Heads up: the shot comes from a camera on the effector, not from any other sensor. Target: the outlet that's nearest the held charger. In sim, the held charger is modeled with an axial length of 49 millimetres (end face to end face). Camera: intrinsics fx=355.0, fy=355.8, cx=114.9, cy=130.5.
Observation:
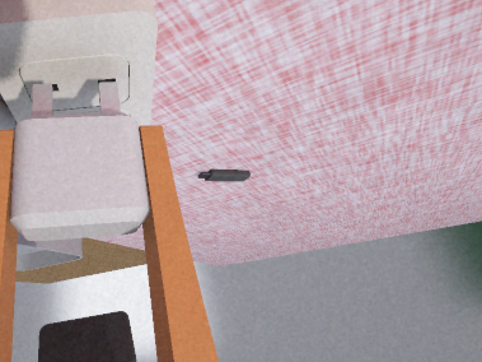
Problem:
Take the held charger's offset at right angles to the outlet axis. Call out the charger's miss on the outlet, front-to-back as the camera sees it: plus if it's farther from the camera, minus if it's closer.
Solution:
-10.6 mm

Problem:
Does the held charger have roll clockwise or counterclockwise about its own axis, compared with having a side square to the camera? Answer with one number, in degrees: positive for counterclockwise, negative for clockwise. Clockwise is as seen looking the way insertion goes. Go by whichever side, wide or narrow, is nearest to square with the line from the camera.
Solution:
0

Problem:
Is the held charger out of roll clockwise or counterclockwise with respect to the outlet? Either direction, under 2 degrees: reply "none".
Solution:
Clockwise

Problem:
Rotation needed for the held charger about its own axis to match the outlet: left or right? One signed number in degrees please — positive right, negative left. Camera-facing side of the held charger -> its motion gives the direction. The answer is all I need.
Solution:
-7

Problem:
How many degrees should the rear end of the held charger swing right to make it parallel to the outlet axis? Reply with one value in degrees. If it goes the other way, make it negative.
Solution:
0

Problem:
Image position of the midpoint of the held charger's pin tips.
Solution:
(75, 85)

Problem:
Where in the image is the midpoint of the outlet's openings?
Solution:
(78, 85)

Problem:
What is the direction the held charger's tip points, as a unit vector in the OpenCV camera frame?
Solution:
[-0.09, -0.88, 0.48]

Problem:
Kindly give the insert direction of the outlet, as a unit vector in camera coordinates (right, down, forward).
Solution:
[-0.08, -0.87, 0.49]

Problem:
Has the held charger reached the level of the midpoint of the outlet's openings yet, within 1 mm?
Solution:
No

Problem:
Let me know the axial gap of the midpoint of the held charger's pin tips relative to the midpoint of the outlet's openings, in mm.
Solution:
8.0

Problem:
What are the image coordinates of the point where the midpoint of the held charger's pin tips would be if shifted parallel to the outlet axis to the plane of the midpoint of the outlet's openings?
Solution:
(75, 67)
